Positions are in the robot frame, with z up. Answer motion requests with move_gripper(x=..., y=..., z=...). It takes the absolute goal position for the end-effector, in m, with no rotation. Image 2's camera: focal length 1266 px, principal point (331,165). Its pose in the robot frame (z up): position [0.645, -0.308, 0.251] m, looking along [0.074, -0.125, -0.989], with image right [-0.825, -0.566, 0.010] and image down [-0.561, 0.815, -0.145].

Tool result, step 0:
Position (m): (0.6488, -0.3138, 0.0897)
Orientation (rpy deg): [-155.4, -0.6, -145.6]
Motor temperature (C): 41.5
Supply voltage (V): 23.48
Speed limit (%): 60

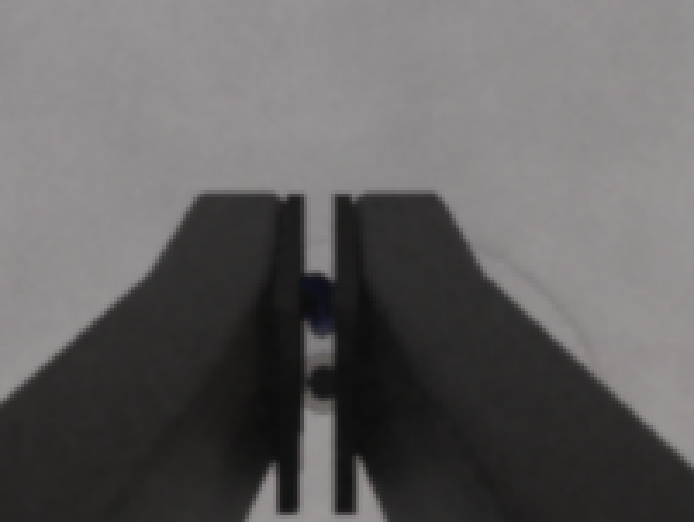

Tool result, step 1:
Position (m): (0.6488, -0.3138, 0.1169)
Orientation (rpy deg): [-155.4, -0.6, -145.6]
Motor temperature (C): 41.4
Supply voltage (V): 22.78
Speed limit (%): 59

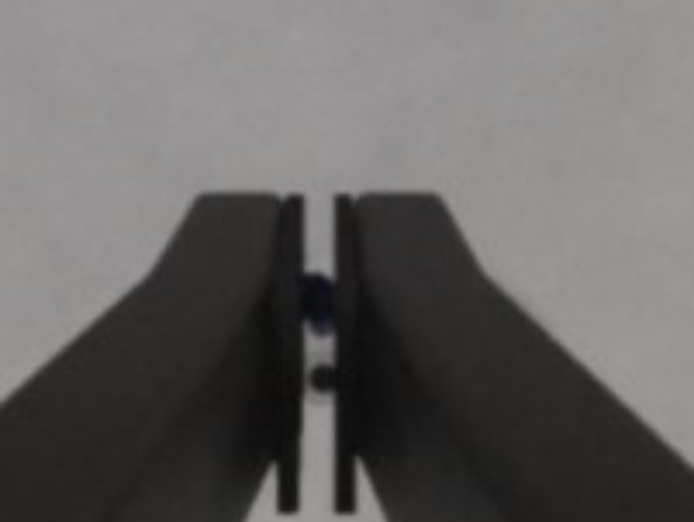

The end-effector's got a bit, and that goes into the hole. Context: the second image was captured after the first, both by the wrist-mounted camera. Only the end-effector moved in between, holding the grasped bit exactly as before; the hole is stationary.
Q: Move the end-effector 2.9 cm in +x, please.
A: move_gripper(x=0.6778, y=-0.3138, z=0.1169)
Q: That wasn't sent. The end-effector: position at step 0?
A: (0.6488, -0.3138, 0.0897)
